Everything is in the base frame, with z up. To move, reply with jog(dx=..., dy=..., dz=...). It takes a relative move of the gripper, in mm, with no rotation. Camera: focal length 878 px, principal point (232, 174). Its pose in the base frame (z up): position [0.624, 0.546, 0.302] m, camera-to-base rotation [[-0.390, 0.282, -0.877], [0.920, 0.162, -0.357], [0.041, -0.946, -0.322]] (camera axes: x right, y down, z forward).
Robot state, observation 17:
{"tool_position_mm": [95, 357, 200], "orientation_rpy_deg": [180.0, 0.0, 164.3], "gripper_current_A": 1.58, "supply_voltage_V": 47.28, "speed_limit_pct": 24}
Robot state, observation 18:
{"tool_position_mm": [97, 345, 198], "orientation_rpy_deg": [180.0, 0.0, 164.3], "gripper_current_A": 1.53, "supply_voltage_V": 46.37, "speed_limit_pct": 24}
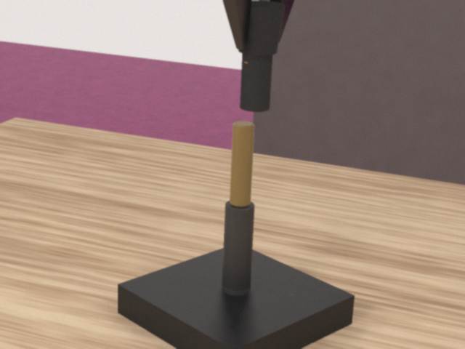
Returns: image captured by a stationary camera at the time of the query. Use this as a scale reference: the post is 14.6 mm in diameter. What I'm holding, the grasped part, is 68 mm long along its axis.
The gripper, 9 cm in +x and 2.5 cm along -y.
jog(dx=90, dy=-25, dz=0)

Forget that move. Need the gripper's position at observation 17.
[95, 357, 200]
